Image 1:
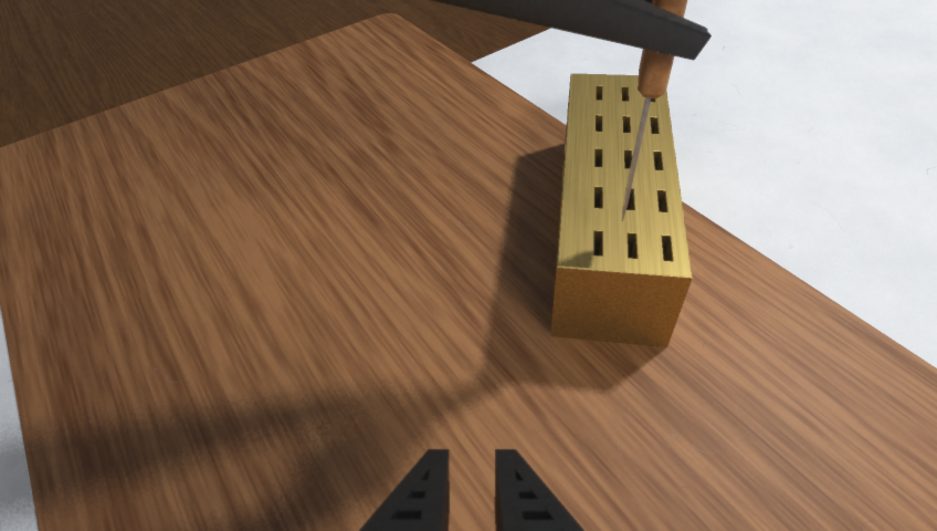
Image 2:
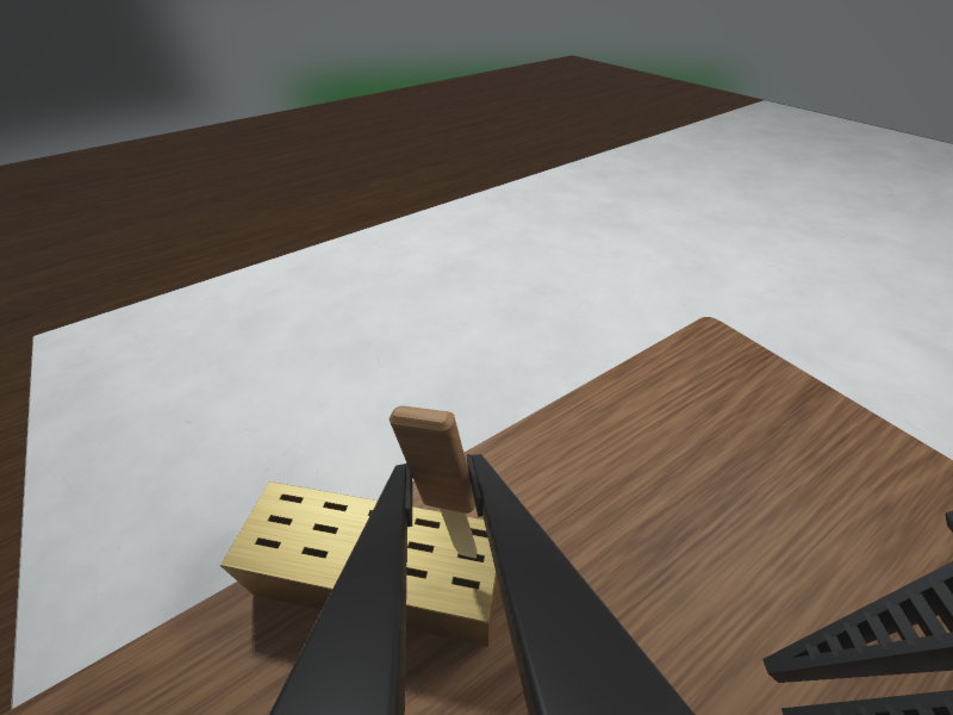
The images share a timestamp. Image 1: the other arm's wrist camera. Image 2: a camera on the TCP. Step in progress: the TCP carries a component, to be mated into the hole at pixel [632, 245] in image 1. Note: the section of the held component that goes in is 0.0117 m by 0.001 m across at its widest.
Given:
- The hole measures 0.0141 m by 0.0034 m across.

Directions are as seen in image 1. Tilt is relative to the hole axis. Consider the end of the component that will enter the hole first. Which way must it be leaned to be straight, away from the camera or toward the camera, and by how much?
Away from the camera, 7°
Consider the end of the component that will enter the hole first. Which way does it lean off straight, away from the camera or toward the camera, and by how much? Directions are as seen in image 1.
Toward the camera, 7°
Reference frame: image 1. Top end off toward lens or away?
away
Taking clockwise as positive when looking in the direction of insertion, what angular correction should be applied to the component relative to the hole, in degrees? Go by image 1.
-5°
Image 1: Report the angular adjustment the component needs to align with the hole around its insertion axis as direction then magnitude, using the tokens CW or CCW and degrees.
CCW 5
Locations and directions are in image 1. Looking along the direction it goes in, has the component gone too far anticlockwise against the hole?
No
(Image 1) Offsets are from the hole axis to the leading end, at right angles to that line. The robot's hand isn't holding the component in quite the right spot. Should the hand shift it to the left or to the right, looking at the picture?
It should shift it to the right.
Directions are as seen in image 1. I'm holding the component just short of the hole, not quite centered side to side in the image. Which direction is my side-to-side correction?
Rightward.
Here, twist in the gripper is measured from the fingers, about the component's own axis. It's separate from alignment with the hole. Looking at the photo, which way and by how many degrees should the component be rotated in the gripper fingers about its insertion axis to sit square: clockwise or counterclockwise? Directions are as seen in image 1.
counterclockwise, 25°
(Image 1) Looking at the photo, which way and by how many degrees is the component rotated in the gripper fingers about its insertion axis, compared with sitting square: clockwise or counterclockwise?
clockwise, 25°
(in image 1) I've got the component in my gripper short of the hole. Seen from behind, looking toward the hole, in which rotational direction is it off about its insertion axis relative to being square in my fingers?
Clockwise
